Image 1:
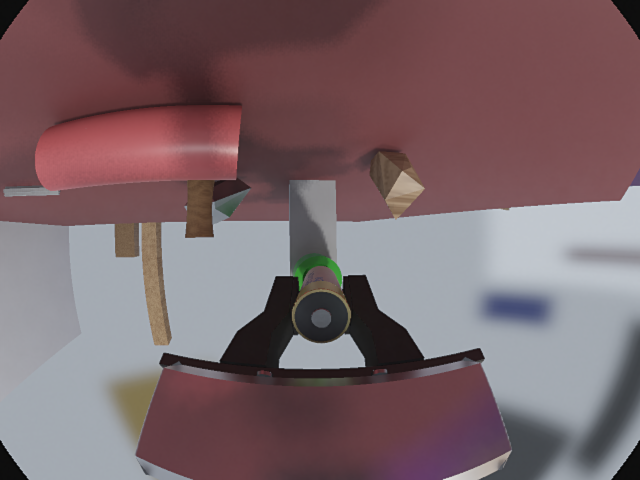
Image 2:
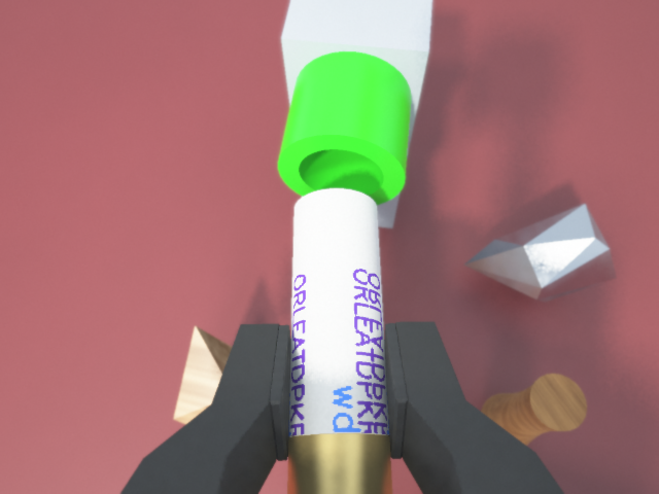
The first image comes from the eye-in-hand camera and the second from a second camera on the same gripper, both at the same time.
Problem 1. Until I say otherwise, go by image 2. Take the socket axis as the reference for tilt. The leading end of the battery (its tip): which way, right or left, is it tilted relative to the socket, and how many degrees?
Left, 8°
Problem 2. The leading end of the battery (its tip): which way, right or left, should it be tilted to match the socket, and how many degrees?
Right, 8°
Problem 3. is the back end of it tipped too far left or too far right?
right
